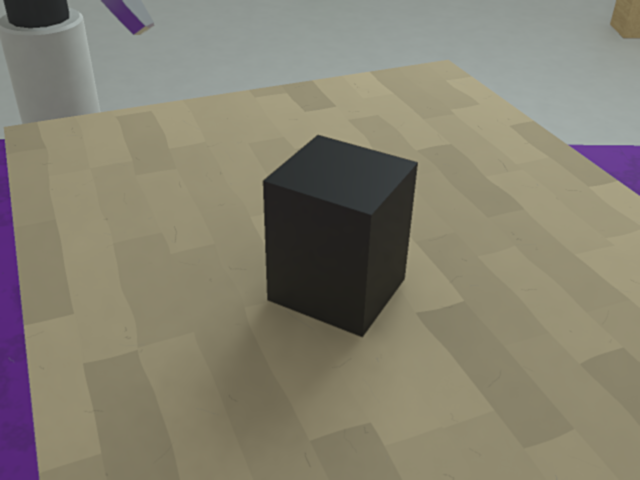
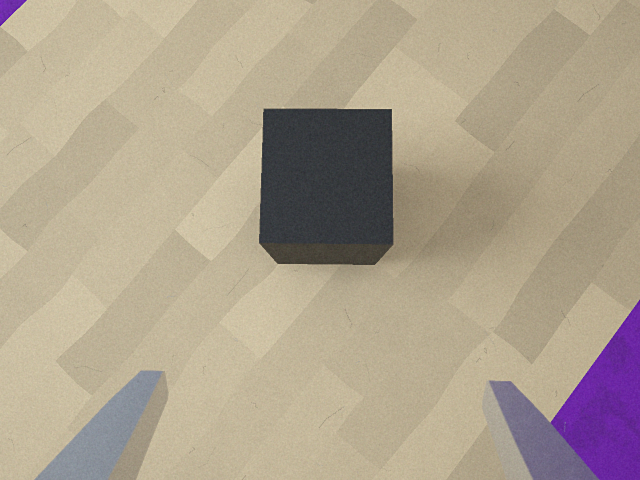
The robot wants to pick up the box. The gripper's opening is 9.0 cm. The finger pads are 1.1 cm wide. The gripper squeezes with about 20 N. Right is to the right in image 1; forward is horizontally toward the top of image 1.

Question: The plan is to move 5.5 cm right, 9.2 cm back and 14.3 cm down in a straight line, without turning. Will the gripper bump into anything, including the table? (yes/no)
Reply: yes
